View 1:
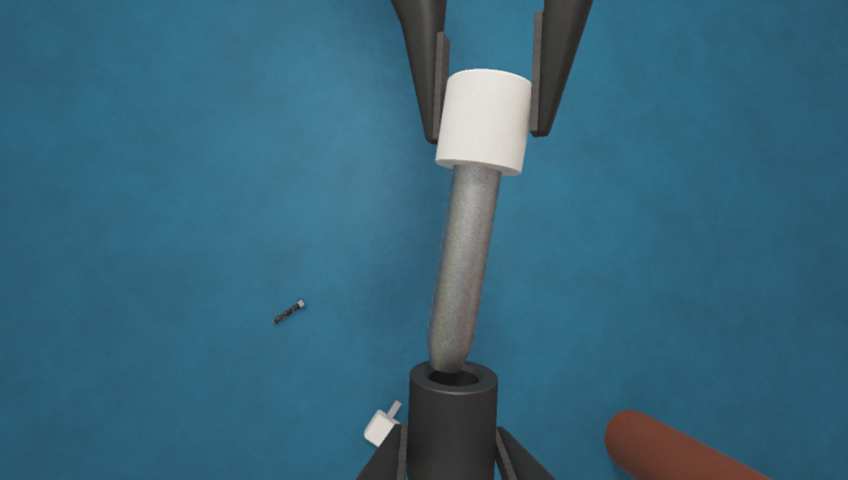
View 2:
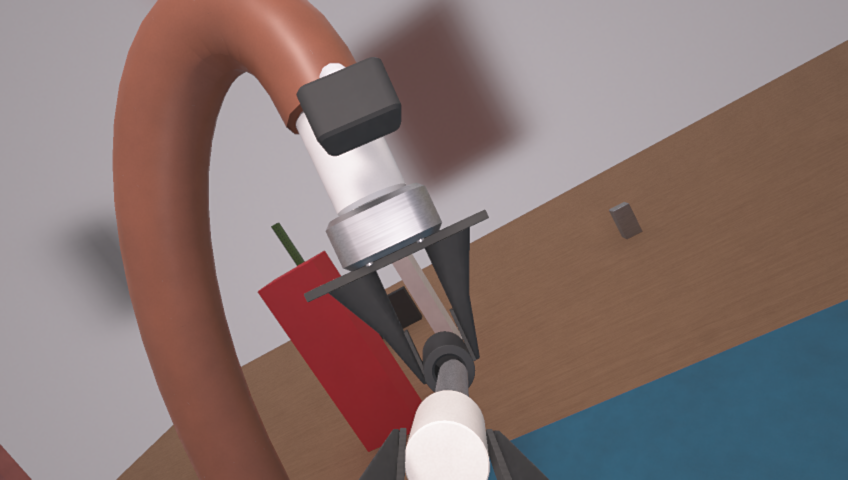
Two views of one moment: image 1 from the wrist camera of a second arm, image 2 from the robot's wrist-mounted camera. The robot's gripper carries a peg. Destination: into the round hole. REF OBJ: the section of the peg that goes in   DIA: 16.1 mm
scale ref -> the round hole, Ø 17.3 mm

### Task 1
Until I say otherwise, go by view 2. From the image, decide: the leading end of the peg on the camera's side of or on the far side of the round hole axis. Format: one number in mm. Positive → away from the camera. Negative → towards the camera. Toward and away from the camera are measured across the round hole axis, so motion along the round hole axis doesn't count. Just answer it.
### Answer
-2

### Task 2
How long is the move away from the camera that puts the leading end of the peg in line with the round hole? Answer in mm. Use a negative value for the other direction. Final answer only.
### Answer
2

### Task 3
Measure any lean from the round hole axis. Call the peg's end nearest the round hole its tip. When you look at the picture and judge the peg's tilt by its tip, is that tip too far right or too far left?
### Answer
The tip is too far right.

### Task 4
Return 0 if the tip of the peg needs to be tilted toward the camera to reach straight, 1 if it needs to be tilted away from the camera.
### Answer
0

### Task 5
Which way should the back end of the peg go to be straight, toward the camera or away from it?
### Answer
Away from the camera, by 2.3°.

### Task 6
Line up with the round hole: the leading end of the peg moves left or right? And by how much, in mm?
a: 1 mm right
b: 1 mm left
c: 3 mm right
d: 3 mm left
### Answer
d

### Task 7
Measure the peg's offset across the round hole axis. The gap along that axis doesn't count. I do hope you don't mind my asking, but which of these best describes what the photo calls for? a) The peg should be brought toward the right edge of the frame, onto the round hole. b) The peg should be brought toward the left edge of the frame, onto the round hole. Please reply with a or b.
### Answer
b

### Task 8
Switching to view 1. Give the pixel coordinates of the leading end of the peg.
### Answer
(445, 365)

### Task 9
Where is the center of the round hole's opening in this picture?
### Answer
(453, 373)

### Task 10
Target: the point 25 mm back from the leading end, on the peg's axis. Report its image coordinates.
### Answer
(457, 294)

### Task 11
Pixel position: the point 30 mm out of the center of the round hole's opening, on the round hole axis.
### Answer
(456, 287)

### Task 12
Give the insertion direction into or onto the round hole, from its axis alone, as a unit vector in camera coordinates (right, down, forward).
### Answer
[-0.04, 1.00, 0.03]

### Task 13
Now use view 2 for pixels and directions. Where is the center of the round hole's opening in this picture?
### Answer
(449, 371)

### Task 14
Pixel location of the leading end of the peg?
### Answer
(453, 369)

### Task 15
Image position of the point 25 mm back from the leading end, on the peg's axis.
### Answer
(452, 385)

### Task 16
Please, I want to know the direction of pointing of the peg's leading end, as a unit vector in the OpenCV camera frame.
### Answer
[0.11, 0.01, 0.99]

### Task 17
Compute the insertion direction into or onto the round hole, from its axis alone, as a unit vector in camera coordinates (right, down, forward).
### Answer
[-0.02, 0.01, 1.00]

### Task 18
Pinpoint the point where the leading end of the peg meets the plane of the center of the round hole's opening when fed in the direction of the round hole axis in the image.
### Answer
(453, 367)

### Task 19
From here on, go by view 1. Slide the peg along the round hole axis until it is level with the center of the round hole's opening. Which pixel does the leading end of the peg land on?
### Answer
(445, 374)
